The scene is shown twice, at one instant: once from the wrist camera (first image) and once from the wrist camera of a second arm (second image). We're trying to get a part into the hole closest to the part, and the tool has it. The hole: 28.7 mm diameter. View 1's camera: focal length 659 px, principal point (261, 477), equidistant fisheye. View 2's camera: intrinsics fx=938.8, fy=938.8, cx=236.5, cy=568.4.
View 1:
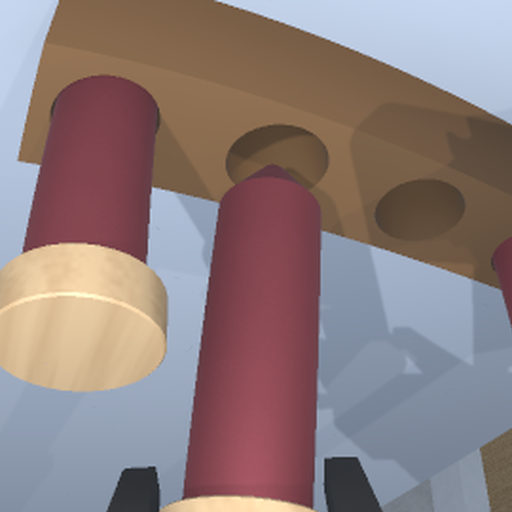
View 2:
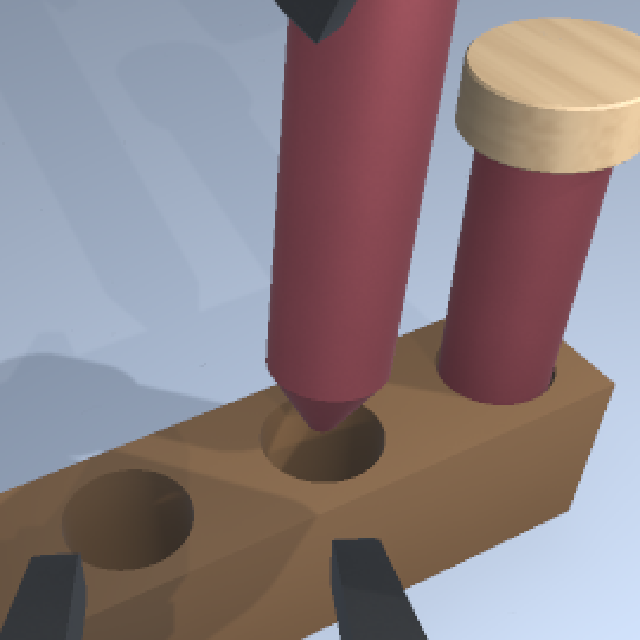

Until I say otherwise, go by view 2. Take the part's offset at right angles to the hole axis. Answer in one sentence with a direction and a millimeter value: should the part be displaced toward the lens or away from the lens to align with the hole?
It should be displaced 1.9 mm toward the lens.
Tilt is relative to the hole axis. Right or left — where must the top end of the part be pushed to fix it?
It must be pushed to the left.
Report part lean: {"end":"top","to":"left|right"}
{"end":"top","to":"right"}
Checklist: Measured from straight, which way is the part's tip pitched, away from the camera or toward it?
The tip is pitched 6° toward the camera.
